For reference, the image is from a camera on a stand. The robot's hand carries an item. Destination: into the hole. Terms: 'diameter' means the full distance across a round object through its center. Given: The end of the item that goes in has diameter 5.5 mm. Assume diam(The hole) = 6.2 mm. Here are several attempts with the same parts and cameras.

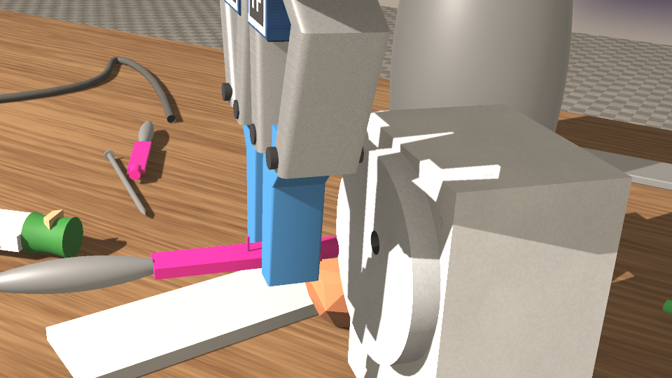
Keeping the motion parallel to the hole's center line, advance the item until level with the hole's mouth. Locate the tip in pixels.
(375, 242)

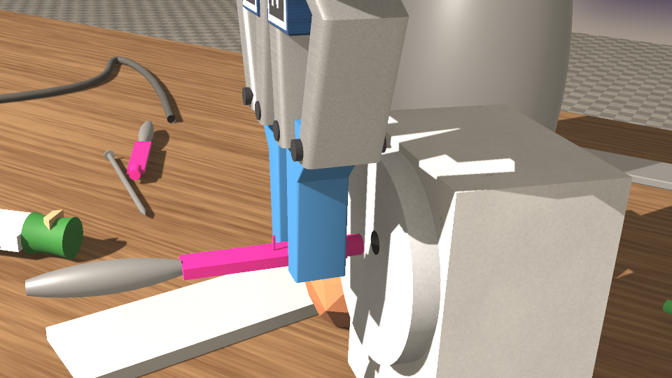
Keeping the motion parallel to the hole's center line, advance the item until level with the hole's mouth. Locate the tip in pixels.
(375, 242)

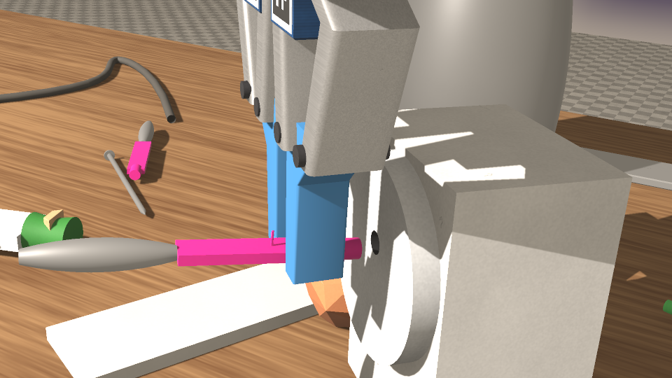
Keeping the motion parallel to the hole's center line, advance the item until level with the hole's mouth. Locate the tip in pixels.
(377, 246)

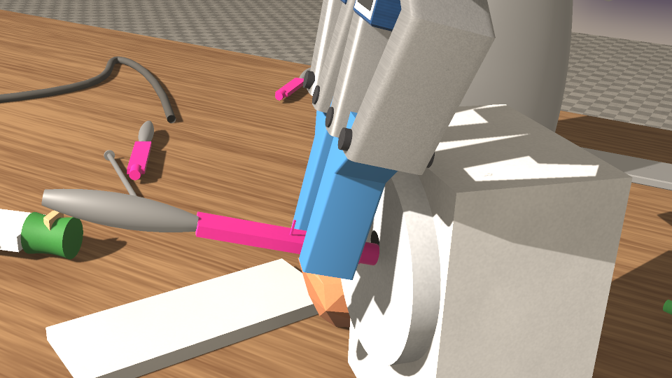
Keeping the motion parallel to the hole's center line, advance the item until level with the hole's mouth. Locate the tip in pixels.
(381, 254)

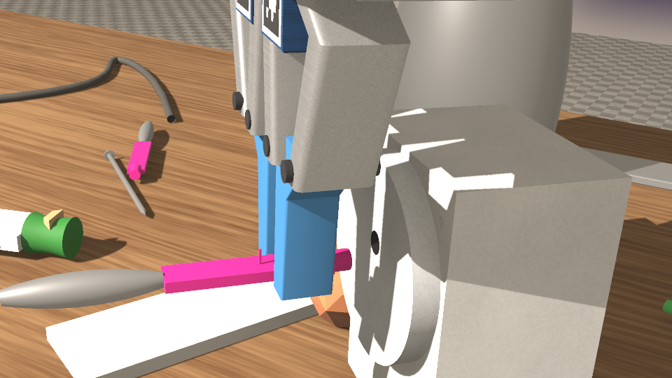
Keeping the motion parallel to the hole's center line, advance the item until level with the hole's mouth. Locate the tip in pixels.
(382, 255)

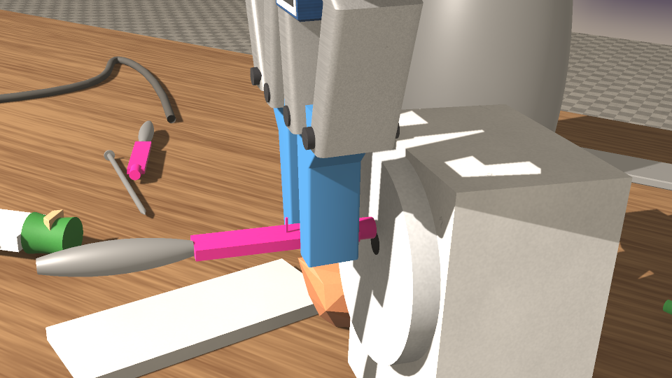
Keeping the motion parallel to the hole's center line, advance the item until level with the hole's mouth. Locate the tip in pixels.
(377, 226)

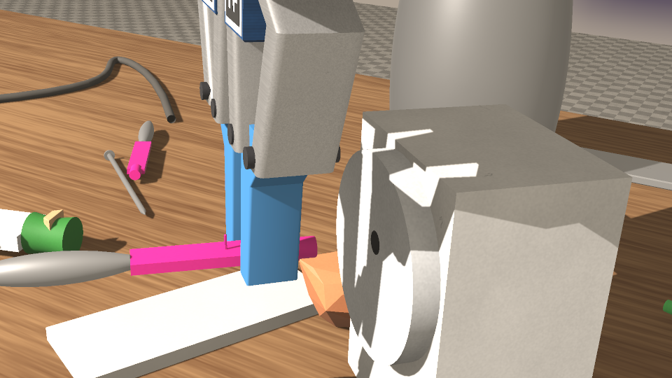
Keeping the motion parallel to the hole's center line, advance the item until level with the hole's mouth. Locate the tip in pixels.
(372, 240)

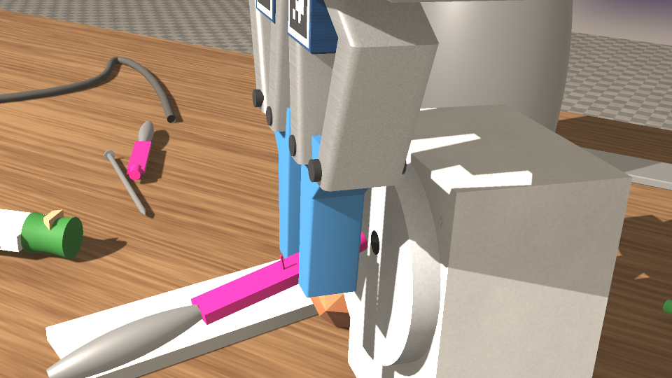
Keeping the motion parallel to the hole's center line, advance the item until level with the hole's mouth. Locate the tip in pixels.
(375, 238)
